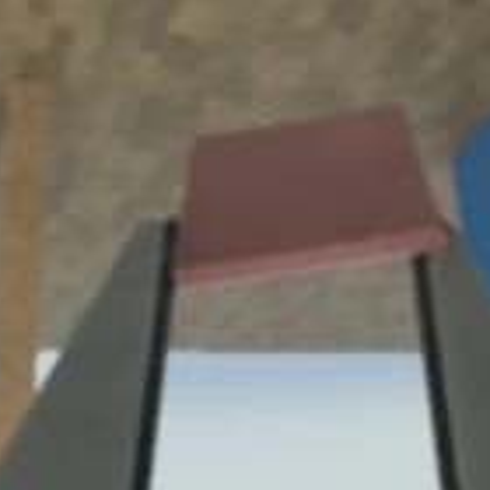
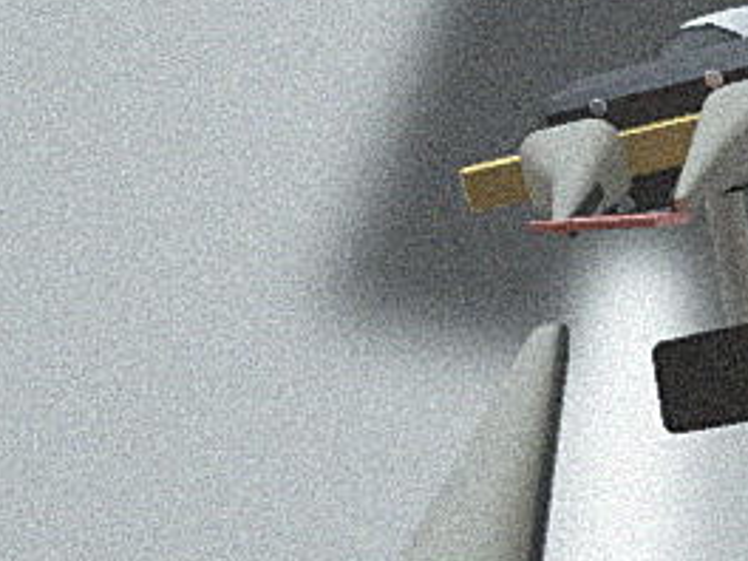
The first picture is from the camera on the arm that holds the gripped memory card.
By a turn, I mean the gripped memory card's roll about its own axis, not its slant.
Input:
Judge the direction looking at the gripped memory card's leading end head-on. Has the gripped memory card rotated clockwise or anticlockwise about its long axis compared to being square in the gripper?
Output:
Clockwise

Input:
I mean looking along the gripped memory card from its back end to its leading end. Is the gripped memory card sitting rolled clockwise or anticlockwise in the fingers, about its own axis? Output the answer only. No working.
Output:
Anticlockwise

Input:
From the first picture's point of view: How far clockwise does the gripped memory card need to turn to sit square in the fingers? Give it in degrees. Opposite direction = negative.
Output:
9

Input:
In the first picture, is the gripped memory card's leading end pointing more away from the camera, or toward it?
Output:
Away
